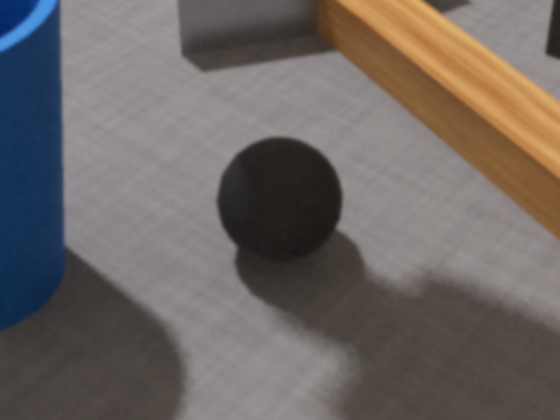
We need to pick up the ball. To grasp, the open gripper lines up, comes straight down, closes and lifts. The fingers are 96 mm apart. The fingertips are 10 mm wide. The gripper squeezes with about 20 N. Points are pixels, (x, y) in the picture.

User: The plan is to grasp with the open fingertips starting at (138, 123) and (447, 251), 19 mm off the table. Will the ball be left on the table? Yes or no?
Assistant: No
